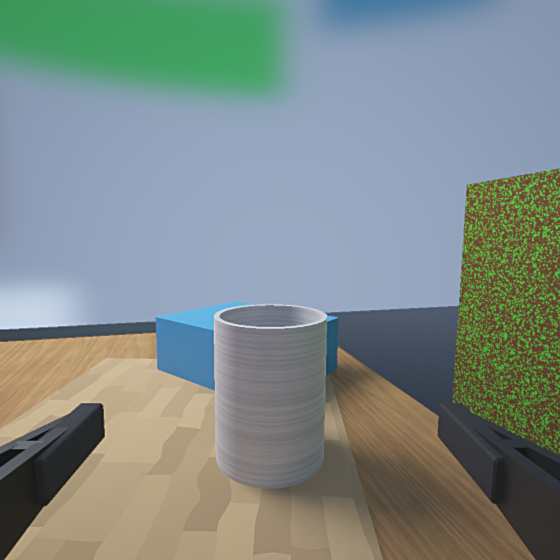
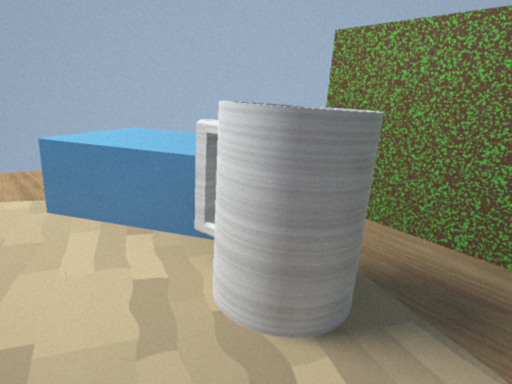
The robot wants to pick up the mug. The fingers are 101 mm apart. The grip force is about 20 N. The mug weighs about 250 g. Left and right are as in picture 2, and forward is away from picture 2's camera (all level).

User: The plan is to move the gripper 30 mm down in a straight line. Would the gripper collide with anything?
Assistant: No
